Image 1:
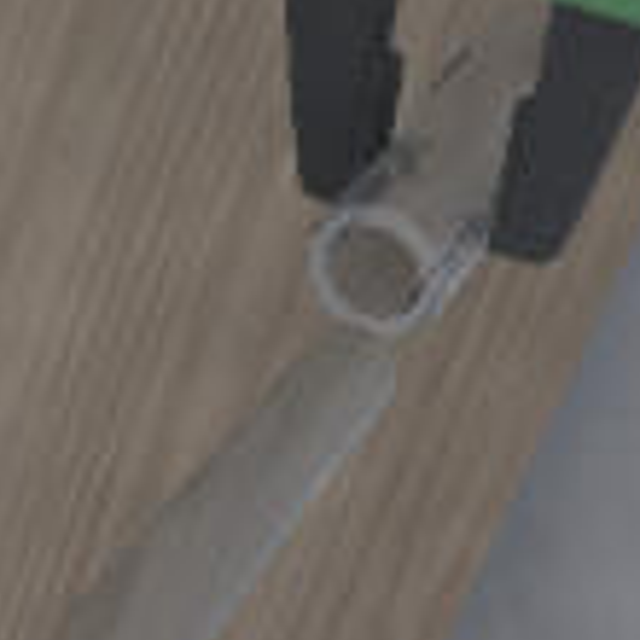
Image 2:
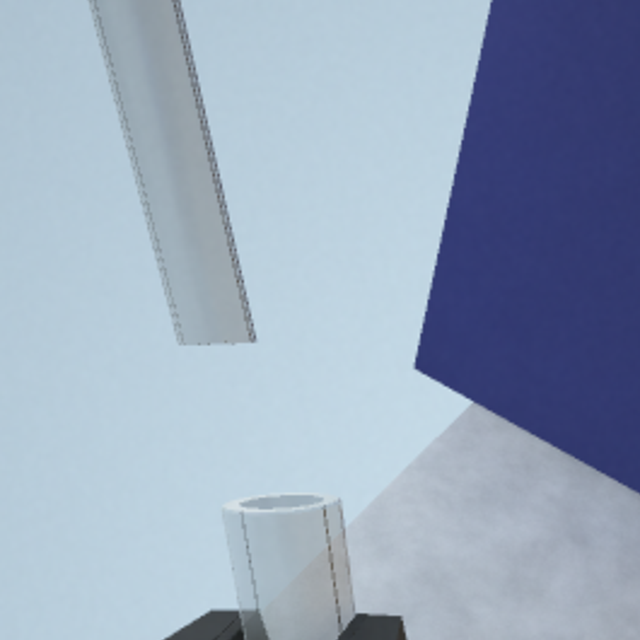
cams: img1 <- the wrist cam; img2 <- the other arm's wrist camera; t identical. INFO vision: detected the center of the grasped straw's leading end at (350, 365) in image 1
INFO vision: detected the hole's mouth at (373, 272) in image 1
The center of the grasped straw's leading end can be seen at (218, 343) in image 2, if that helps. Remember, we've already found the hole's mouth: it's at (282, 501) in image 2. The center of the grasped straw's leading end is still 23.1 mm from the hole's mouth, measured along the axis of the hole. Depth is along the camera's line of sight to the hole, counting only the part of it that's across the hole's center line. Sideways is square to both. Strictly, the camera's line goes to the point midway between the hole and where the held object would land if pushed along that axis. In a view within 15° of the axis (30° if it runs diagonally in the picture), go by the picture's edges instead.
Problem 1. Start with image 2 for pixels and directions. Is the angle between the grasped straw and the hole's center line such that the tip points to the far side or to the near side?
far side
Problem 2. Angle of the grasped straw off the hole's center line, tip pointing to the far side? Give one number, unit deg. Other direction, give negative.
2
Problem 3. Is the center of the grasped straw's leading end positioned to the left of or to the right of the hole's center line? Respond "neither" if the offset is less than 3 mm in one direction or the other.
left
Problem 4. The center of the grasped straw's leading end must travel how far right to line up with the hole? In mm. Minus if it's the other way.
5
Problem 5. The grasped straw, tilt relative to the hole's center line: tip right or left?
right
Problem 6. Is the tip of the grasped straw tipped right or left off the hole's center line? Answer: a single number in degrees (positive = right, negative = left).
4
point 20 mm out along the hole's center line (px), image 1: (311, 343)
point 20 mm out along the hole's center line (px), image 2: (261, 366)
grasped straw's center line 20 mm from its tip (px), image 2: (180, 186)
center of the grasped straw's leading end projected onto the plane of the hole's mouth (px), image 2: (245, 501)
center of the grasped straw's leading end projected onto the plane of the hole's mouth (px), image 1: (419, 280)
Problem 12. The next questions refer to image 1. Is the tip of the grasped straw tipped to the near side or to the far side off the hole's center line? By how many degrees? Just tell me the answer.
4° to the far side
